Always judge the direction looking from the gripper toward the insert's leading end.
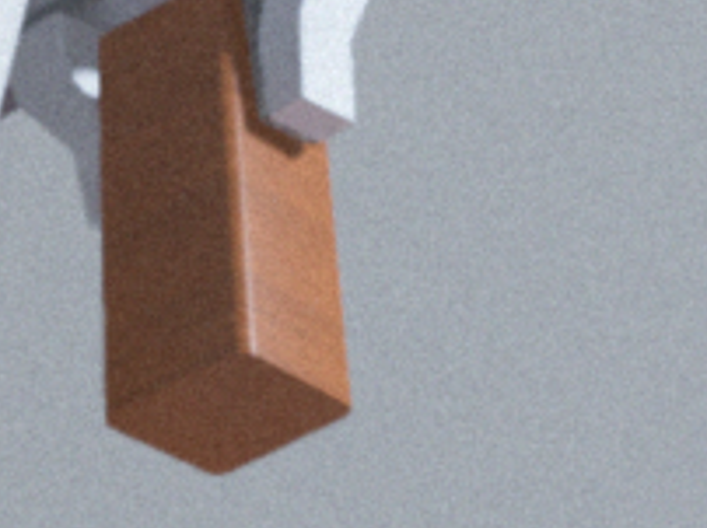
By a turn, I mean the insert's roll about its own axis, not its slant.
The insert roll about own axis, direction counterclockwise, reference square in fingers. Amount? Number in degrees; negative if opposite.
5
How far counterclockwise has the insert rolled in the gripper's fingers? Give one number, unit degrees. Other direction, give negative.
5
